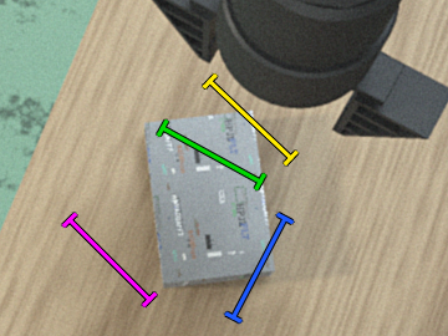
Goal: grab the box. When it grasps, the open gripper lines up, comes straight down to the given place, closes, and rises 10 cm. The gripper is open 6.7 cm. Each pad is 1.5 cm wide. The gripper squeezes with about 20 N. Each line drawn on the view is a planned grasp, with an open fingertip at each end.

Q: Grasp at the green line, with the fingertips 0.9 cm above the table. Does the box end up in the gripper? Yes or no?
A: No
